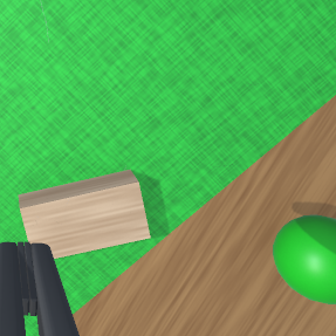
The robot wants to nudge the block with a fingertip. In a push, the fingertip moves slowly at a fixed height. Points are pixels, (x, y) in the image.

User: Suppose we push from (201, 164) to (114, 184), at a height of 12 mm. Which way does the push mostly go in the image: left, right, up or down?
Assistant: left

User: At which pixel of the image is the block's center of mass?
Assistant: (82, 215)

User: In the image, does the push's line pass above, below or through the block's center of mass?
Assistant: Above it

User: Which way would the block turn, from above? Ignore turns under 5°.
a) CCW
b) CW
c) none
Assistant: a
